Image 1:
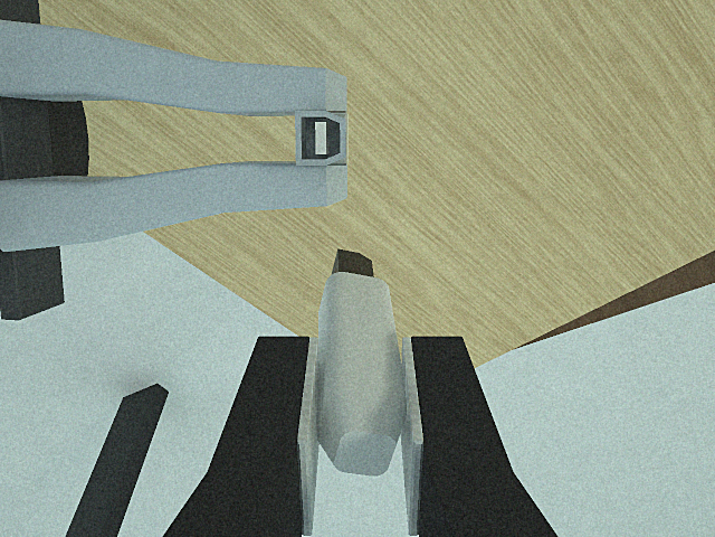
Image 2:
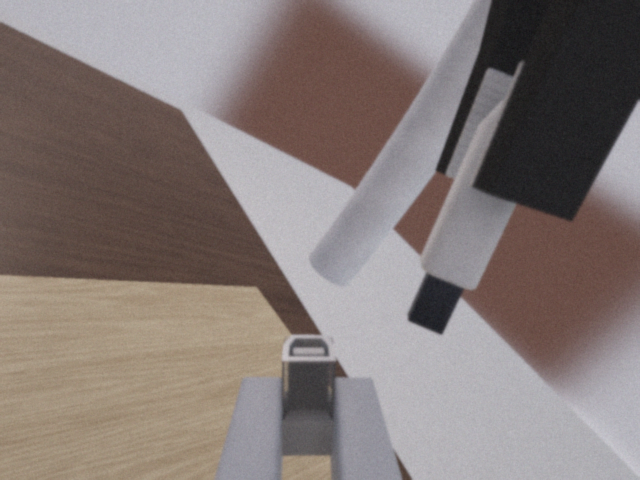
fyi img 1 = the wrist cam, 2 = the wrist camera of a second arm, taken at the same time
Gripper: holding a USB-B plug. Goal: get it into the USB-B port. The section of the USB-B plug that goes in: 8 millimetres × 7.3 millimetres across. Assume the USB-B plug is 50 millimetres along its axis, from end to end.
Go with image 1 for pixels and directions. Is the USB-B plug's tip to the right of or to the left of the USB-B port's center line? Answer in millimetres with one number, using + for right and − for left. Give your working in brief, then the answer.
Tip at (350, 268), USB-B port at (320, 138)
Gap along the axis ≈ 2.7 mm
Pushed straight in, it lands at (351, 265)
Its miss has a component of 29.7 px right
Scale that way ≈ 4.92 px/mm
Offset = 29.7 / 4.92 = 6.0 mm
=> 6.0

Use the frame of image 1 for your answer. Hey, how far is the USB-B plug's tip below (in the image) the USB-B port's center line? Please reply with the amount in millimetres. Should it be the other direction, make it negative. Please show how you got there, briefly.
Tip at (350, 268), USB-B port at (320, 138)
Gap along the axis ≈ 2.7 mm
Pushed straight in, it lands at (351, 265)
Its miss has a component of 127.6 px toward the bottom of the picture
Scale that way ≈ 4.93 px/mm
Offset = 127.6 / 4.93 = 25.9 mm
=> 25.9

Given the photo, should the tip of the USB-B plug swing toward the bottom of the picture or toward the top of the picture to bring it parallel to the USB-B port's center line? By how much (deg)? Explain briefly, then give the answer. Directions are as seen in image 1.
Tip at (350, 268)
50 mm back along its center line: (364, 453)
If it were straight, that would be at (345, 344)
The difference has a component of 117.2 px toward the bottom of the picture
At about 7.17 px/mm, that's 117.2 / 7.17 = 16.3 mm
Its back end leans asin(16.3 / 50) = 19° that way, so its tip points toward the top of the picture
=> Down, 19°

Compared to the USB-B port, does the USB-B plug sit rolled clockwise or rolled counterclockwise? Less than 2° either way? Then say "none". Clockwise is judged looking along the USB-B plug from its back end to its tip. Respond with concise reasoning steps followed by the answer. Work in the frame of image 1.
Across its tip, its midline runs from (333, 265) to (368, 271)
Matched to the USB-B port, that would run from (332, 268) to (368, 268)
So it's rolled about 13° clockwise
=> Clockwise

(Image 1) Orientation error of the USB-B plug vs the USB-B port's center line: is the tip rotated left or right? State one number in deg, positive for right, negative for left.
-3

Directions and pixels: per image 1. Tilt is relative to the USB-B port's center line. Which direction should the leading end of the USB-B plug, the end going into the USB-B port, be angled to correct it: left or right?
right
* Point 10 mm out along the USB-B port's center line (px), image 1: (317, 138)
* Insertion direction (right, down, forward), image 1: [0.00, -0.19, 0.98]
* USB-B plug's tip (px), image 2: (423, 322)
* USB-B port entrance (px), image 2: (308, 347)
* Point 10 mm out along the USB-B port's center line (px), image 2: (309, 304)
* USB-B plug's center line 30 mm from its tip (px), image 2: (480, 199)
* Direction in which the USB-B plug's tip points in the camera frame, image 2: [-0.35, 0.91, 0.21]
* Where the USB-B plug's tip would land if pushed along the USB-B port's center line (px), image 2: (422, 333)

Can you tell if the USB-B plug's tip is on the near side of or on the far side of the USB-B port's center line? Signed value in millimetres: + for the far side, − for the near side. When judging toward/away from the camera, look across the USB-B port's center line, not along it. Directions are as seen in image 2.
10.4

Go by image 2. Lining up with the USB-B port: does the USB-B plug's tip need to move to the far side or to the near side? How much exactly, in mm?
Near side, 10.4 mm

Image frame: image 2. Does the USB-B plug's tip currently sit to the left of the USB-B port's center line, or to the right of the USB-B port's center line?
Right

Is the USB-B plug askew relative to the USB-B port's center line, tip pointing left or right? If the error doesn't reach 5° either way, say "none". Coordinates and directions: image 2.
Left
